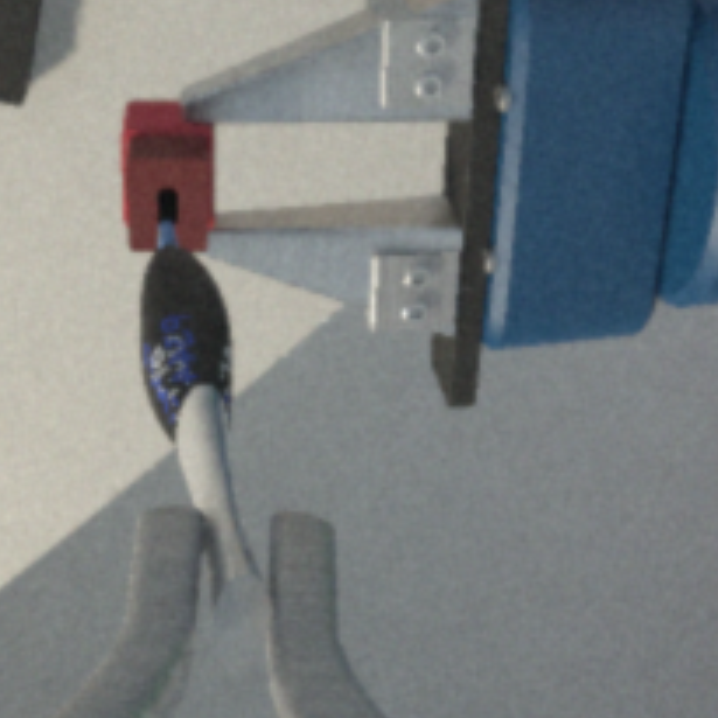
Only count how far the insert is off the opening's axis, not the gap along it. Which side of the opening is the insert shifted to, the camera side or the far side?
The camera side, 2.6 mm.
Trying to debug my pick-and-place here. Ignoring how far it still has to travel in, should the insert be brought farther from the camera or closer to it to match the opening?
Farther
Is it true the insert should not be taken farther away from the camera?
No
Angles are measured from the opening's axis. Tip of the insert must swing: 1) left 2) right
2
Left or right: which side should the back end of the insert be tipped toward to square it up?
Left
